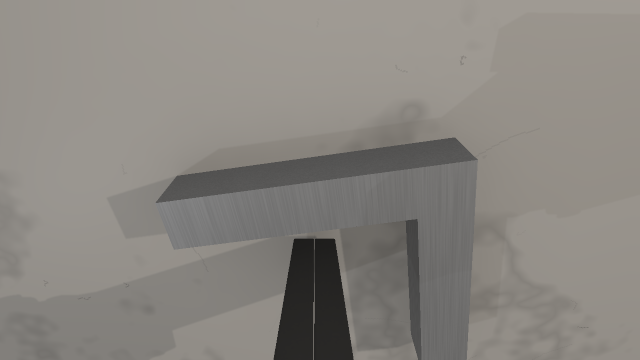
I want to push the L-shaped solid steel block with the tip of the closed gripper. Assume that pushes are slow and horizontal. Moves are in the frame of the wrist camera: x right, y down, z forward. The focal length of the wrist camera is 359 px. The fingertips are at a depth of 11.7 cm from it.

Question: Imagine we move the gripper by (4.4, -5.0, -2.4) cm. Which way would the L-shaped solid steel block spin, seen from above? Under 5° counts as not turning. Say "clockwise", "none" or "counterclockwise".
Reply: clockwise

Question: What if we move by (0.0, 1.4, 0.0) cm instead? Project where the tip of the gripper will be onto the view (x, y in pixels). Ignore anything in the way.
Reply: (314, 305)

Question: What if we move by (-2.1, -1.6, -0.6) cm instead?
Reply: (245, 214)
